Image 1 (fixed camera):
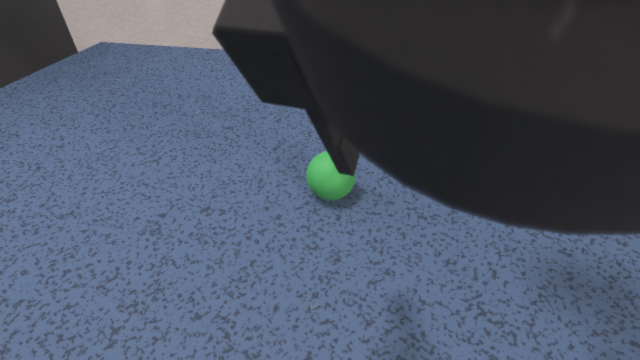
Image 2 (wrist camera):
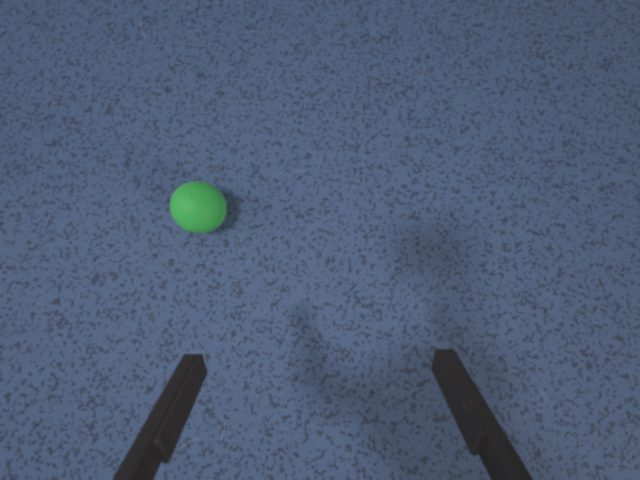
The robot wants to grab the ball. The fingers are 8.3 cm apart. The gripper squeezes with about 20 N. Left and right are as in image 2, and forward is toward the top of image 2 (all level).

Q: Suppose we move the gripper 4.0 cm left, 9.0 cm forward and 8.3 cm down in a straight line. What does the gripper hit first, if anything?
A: The ball
